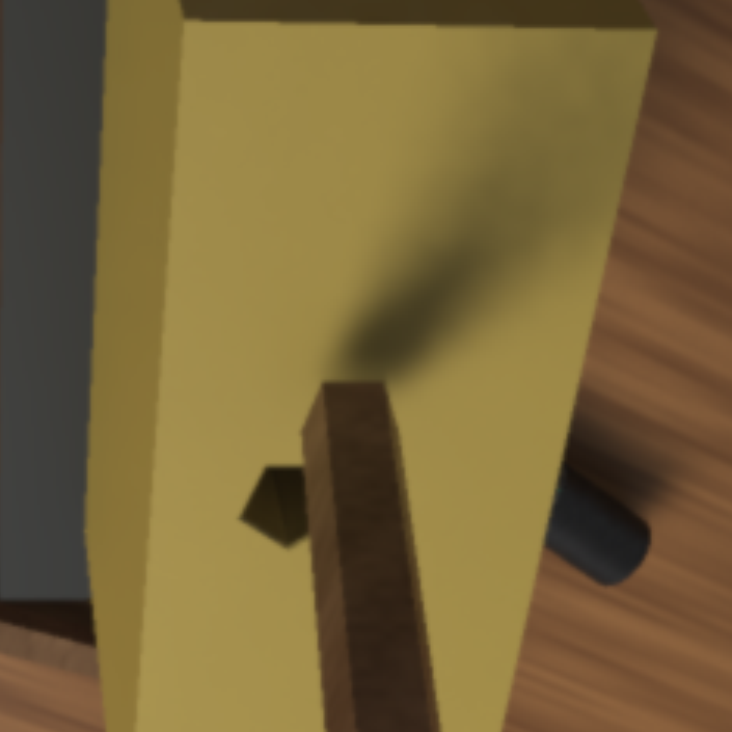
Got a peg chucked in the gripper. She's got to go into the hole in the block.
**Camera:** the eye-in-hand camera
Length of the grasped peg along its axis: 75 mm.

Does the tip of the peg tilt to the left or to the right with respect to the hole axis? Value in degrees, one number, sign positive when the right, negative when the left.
5
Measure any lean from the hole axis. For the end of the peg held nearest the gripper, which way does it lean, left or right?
left
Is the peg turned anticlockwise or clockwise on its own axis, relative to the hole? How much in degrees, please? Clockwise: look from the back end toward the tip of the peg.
anticlockwise, 4°
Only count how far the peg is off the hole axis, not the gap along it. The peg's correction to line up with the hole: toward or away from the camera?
Away
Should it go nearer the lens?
No
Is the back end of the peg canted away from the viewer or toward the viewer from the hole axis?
toward
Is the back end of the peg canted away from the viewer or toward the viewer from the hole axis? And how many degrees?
toward, 2°
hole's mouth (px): [294, 504]
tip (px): [350, 417]
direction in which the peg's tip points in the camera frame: [0.00, -0.67, 0.74]
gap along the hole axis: 3.5 mm
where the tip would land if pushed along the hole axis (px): [343, 390]
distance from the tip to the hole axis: 10.3 mm
